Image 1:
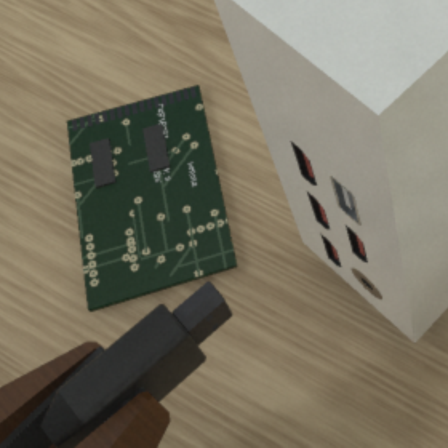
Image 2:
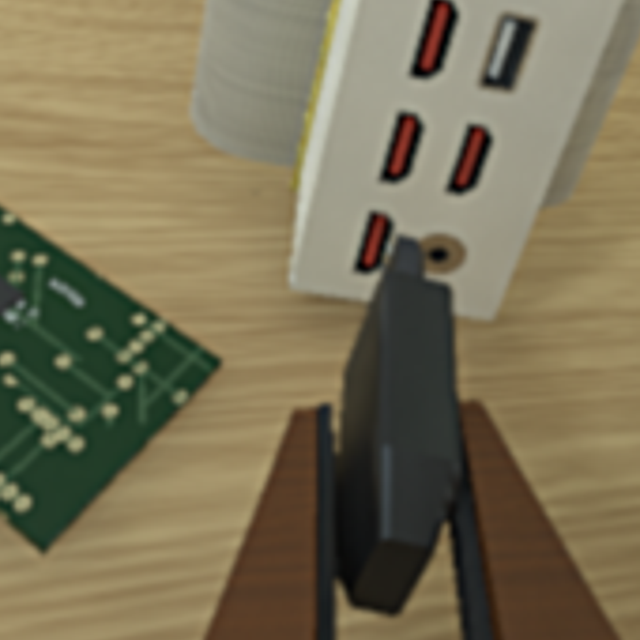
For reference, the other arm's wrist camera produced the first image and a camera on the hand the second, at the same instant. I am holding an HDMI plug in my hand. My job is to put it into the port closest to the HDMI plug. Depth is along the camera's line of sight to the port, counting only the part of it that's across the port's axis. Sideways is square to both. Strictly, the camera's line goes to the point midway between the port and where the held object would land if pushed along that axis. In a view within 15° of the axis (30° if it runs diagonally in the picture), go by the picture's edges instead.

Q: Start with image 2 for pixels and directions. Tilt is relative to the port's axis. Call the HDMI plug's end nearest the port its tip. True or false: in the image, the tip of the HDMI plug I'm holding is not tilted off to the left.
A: True
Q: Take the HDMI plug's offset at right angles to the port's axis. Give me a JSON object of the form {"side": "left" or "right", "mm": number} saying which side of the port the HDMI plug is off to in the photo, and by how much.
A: {"side": "left", "mm": 1.6}
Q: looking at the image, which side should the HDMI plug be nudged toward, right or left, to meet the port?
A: right
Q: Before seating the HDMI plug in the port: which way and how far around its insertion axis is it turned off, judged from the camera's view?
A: clockwise 4°
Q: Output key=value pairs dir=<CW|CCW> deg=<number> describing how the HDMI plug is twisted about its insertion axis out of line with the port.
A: dir=CW deg=4
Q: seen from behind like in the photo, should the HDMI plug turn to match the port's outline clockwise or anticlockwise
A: anticlockwise
